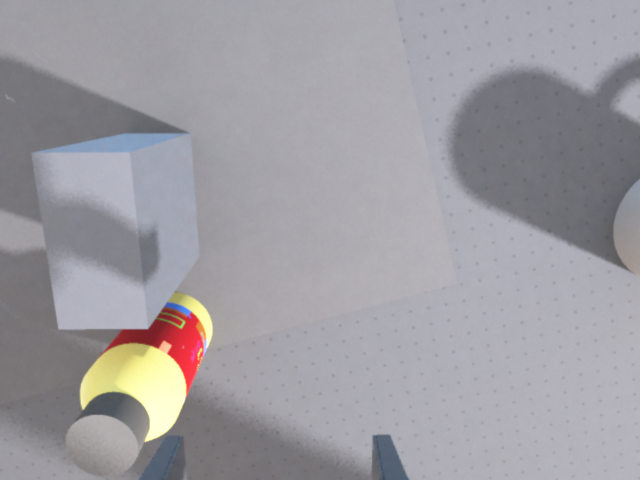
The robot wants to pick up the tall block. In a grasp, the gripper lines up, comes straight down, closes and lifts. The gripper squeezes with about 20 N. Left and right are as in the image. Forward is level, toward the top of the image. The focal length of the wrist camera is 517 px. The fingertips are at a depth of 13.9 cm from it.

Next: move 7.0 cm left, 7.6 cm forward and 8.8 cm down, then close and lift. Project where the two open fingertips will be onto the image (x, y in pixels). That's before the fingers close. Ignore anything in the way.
(46, 143) and (174, 143)

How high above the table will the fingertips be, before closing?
7.2 cm

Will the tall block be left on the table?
No

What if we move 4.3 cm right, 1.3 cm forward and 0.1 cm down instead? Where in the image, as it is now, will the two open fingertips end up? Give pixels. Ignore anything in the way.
(347, 414) and (535, 414)
